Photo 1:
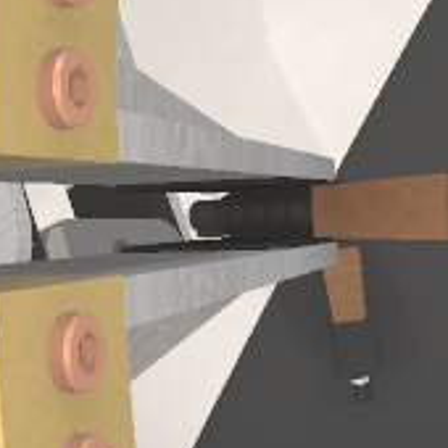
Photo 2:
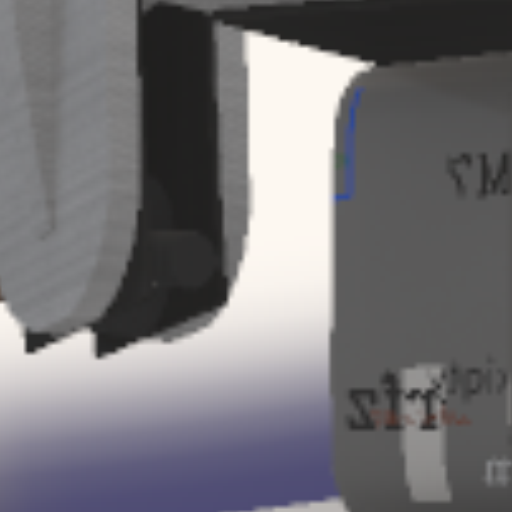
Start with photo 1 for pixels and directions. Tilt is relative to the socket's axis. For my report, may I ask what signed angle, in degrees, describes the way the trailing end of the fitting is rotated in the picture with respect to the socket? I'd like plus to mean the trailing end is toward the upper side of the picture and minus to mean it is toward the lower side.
-16°

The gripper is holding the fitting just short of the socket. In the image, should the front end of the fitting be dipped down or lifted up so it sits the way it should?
down

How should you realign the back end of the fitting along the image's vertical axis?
Tilt it up

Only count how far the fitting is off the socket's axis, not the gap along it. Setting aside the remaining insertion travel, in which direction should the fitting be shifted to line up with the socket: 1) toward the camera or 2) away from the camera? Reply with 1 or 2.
2

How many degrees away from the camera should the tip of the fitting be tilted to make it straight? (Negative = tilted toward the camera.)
-10°

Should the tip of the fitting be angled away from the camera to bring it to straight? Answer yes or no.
no

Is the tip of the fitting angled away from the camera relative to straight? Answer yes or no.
yes
